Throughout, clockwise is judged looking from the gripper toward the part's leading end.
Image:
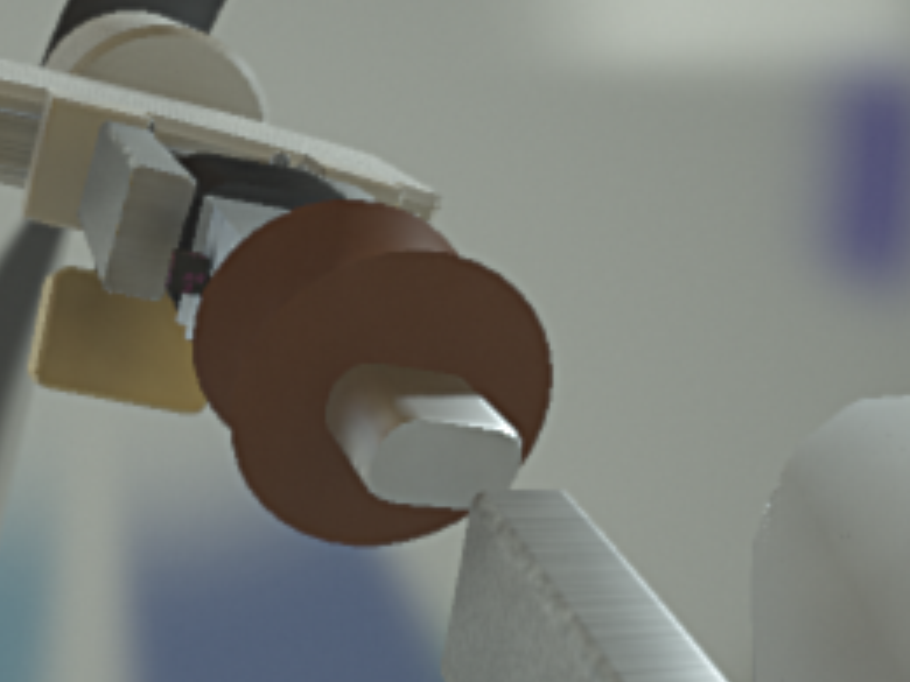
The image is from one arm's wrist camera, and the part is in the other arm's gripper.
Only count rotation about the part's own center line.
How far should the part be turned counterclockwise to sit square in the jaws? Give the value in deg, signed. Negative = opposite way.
4
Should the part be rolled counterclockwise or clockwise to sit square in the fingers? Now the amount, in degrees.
Counterclockwise, 4°
